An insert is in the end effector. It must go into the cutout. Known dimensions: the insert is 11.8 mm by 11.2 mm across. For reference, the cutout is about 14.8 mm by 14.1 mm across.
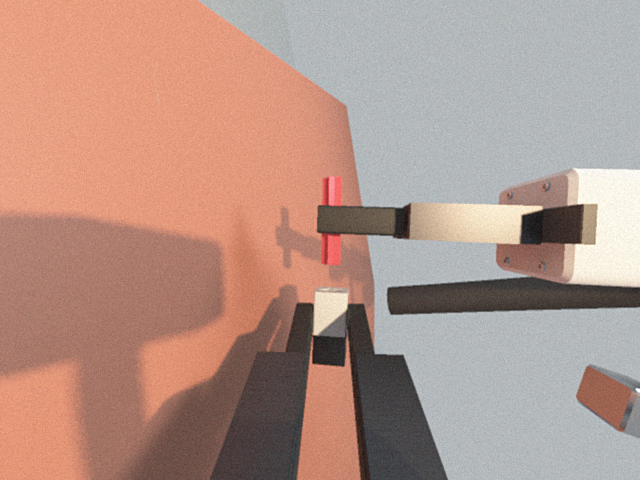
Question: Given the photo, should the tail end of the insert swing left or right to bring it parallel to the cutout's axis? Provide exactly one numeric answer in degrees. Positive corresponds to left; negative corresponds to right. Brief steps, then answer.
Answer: Tip at [331, 264]
50 mm back along its center line: [333, 179]
If it were straight, that would be at [334, 179]
The difference has a component of 1.2 px left
At about 1.71 px/mm, that's 1.2 / 1.71 = 0.7 mm
Its tail end leans asin(0.7 / 50) = 1° that way, so its tip points right
So: -1
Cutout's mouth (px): [331, 289]
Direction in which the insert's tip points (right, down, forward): [-0.02, 1.00, 0.02]
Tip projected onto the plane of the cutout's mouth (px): [330, 289]
